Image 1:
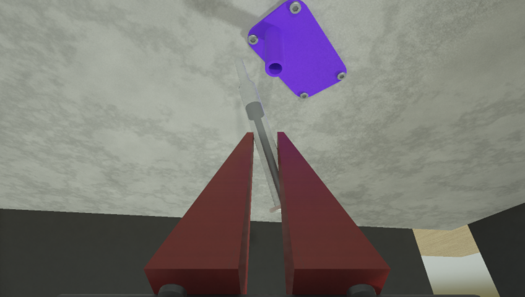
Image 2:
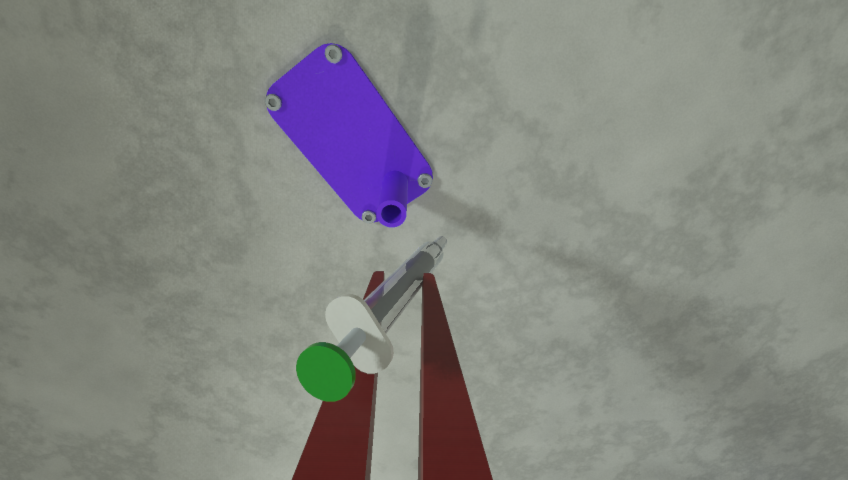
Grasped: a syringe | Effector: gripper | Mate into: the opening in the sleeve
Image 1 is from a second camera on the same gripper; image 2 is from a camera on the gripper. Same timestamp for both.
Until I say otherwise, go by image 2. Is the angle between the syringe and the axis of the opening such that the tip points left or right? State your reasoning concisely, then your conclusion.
Tip at (441, 241)
50 mm back along its center line: (404, 283)
If it were straight, that would be at (451, 324)
The difference has a component of 46.8 px left
At about 3.46 px/mm, that's 46.8 / 3.46 = 13.5 mm
Its back end leans asin(13.5 / 50) = 16° that way, so its tip points right
=> Right
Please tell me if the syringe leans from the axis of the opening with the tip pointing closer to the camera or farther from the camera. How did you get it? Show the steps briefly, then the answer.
Tip at (441, 241)
50 mm back along its center line: (404, 283)
If it were straight, that would be at (451, 324)
The difference has a component of 34.0 px closer to the camera
At about 2.76 px/mm, that's 34.0 / 2.76 = 12.3 mm
Its back end leans asin(12.3 / 50) = 14° that way, so its tip points farther from the camera
=> Farther
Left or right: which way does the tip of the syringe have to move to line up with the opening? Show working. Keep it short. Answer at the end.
Tip at (441, 241), opening at (391, 214)
Gap along the axis ≈ 3.8 mm
Pushed straight in, it lands at (441, 236)
Its miss has a component of 49.8 px right
Scale that way ≈ 2.49 px/mm
Offset = 49.8 / 2.49 = 20.0 mm
=> Left
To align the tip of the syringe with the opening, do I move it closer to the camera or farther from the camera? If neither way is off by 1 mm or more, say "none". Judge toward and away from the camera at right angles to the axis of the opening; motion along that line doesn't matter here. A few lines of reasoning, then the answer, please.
Image 2: tip at (441, 241), opening at (391, 214)
Image 1: tip at (238, 60), opening at (275, 68)
Let g be the gap along the axis, d the offset away from image 2's camera, and s the offset to the right in image 2
s ≈ 20.0 mm
In image 2 it looks 8.2 mm out along the axis: 0.43 g + 0.89 d - 0.13 s = 8.2
In image 1 it looks -5.7 mm out along the axis: 0.62 g - 0.78 d = -5.7
Solving: g = 3.8 mm, d = 10.3 mm
=> Closer
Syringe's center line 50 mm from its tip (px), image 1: (264, 141)
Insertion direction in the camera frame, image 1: [0.00, -0.83, 0.56]
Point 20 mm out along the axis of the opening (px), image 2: (388, 238)
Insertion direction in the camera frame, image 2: [-0.02, -0.48, 0.87]
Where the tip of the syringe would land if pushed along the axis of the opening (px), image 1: (238, 55)
